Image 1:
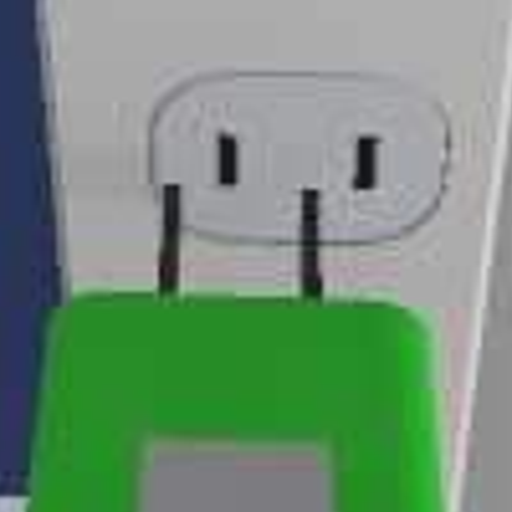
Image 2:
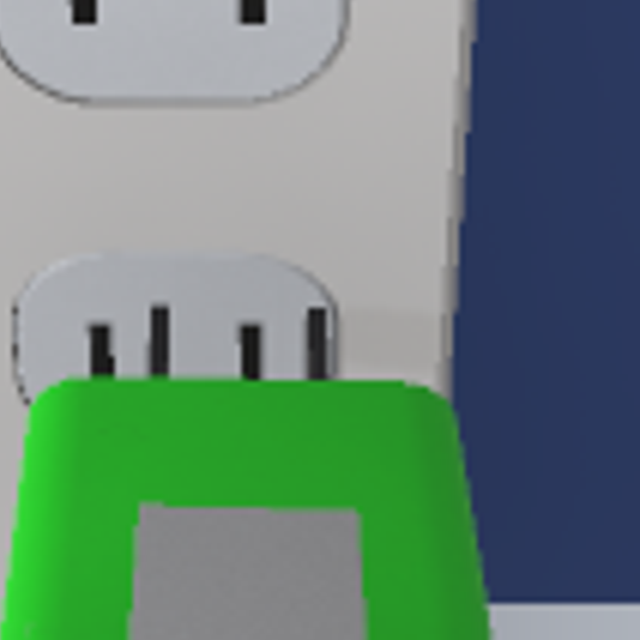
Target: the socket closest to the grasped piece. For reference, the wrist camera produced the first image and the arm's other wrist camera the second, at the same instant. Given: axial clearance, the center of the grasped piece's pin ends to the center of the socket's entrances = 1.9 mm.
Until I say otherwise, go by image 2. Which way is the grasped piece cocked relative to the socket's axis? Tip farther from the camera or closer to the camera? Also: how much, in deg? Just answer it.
farther, 4°

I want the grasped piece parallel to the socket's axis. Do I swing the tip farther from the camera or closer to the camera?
closer

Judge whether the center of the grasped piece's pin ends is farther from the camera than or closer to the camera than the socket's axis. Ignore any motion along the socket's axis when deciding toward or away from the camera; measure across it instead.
closer

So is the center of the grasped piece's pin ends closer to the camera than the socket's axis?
yes

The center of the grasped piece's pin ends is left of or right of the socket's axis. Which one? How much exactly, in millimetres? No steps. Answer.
right, 5 mm

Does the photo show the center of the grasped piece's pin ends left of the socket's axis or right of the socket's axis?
right

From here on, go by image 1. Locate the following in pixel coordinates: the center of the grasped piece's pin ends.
(241, 206)

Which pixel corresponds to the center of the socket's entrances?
(297, 161)

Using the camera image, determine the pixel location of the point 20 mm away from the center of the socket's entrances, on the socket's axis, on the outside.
(301, 333)

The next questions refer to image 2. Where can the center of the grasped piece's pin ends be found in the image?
(237, 335)

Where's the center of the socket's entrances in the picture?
(176, 353)

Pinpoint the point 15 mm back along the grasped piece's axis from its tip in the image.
(239, 464)

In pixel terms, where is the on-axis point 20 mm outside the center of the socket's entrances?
(169, 541)

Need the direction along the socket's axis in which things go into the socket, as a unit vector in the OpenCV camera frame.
[0.04, -0.49, 0.87]

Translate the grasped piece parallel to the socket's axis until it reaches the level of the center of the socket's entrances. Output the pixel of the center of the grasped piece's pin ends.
(237, 318)

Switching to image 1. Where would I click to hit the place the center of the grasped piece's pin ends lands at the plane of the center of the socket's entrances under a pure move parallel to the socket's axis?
(241, 191)

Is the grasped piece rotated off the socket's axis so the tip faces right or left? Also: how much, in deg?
right, 1°
